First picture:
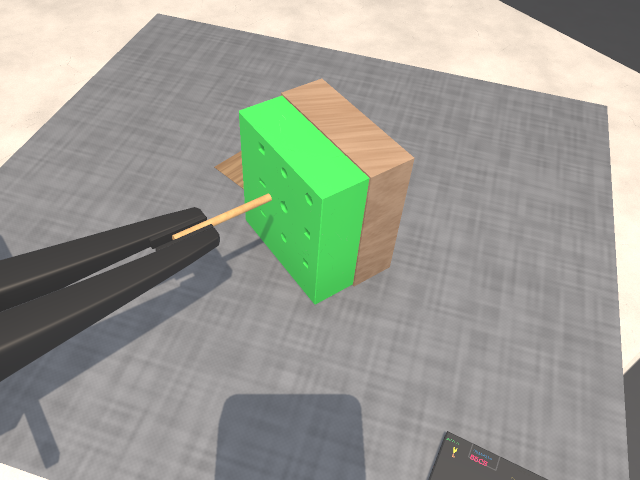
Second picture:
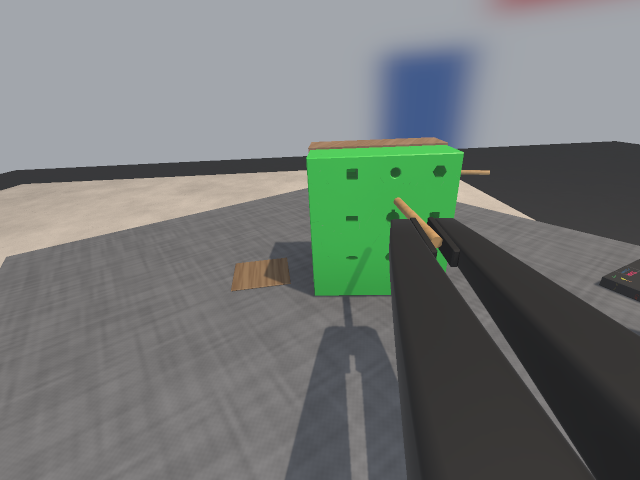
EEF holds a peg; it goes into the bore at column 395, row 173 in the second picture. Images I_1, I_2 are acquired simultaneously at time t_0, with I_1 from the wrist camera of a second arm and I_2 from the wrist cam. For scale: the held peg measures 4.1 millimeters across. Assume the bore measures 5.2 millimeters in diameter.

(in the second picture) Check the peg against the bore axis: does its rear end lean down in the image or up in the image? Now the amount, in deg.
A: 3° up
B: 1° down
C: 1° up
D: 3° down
A

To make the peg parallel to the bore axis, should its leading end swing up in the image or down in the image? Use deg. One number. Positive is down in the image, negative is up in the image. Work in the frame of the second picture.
-3

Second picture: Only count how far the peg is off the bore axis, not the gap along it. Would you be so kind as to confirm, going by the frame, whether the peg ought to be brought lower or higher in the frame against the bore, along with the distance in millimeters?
Higher, 12.3 mm
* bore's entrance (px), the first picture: [284, 172]
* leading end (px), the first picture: [269, 197]
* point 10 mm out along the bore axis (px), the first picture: [267, 180]
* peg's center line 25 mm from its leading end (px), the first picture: [227, 215]
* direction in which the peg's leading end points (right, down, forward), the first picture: [0.78, -0.40, 0.48]
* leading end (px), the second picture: [397, 201]
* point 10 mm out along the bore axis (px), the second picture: [399, 177]
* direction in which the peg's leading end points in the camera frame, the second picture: [-0.01, -0.37, 0.93]
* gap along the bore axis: 8.9 mm
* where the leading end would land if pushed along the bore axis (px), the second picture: [394, 196]
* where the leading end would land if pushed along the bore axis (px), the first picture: [284, 190]
